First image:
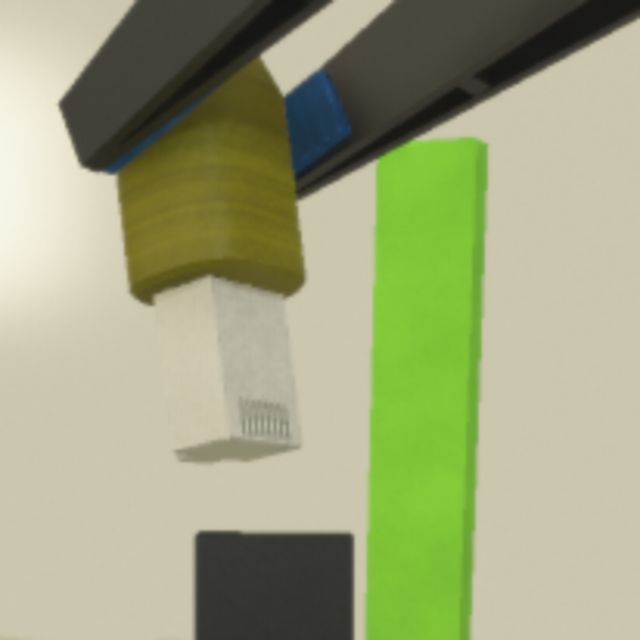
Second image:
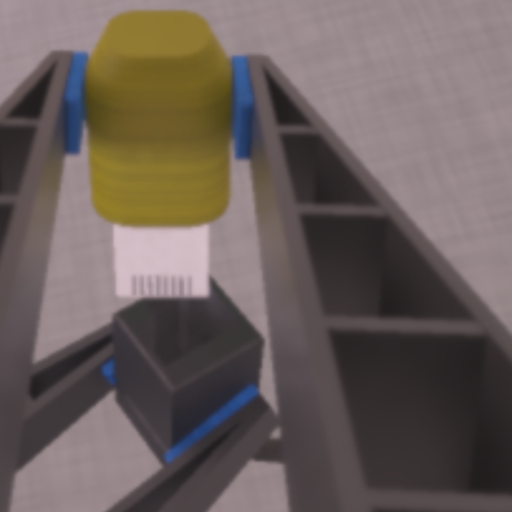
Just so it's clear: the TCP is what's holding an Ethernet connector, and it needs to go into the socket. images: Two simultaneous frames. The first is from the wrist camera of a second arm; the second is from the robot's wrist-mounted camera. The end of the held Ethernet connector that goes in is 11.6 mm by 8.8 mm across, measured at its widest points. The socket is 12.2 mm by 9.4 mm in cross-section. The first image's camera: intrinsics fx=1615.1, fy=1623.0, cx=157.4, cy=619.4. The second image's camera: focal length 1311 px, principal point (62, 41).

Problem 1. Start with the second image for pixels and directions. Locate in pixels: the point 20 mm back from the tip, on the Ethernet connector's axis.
(159, 162)
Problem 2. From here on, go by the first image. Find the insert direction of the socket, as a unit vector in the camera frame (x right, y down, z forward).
[-0.01, 1.00, -0.02]
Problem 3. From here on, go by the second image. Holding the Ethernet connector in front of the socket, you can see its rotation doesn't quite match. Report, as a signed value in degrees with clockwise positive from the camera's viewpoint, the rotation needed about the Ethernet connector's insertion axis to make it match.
-35 degrees
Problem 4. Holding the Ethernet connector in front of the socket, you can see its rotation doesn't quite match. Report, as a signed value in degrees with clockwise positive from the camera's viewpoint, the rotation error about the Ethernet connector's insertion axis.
+35 degrees
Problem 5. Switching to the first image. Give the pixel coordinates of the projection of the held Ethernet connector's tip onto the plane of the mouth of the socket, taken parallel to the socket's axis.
(237, 535)
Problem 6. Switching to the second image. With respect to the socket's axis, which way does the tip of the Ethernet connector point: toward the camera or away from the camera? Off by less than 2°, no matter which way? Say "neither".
Toward
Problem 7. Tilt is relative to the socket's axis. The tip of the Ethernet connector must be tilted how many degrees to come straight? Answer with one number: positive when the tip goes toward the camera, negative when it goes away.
-8°
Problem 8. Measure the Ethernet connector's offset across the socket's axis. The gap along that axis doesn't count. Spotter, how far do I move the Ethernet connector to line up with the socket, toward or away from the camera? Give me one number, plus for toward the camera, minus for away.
+2 mm
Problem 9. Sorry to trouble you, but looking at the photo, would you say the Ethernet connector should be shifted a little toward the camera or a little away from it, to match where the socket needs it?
toward
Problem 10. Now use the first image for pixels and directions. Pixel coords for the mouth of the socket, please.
(274, 537)
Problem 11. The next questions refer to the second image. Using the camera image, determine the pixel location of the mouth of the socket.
(187, 324)
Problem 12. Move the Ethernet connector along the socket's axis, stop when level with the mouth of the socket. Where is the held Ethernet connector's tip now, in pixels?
(161, 312)
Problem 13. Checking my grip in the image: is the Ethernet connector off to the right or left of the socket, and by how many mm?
Left, 4 mm
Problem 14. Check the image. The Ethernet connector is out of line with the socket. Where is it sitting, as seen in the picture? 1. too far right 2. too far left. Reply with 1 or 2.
2
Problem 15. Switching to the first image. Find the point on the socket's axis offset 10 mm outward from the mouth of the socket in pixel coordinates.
(275, 429)
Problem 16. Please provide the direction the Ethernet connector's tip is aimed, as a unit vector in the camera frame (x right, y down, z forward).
[0.11, 0.99, -0.08]
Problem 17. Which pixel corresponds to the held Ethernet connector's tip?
(238, 451)
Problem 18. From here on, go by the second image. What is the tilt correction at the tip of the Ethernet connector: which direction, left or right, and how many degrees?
Left, 2°
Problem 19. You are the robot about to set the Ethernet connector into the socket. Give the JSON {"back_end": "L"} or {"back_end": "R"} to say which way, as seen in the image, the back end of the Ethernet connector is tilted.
{"back_end": "L"}
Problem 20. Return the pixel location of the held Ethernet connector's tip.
(162, 278)
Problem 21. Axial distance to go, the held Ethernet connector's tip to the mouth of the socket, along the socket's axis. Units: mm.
8 mm
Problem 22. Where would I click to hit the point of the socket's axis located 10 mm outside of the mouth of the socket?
(189, 280)
